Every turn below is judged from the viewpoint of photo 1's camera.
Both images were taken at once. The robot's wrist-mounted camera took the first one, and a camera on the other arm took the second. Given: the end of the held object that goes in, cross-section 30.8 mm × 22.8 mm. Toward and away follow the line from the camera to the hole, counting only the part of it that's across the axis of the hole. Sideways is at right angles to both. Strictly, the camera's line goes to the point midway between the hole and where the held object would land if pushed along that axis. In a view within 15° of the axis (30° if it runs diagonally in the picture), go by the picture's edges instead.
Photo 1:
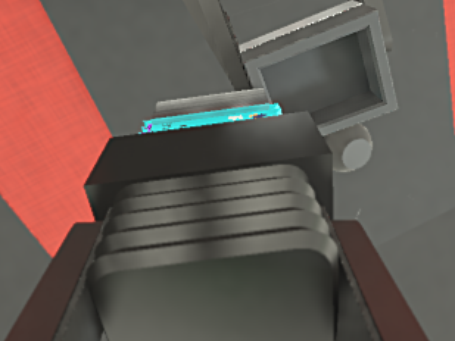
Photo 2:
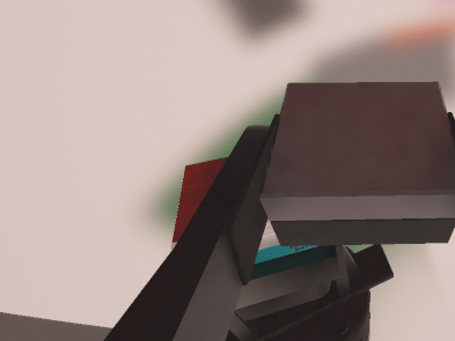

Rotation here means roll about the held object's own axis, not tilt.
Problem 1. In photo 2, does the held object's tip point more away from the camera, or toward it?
Toward

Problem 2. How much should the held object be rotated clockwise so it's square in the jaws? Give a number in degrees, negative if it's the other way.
8

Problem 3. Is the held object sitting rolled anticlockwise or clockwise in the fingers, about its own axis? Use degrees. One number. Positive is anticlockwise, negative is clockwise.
8
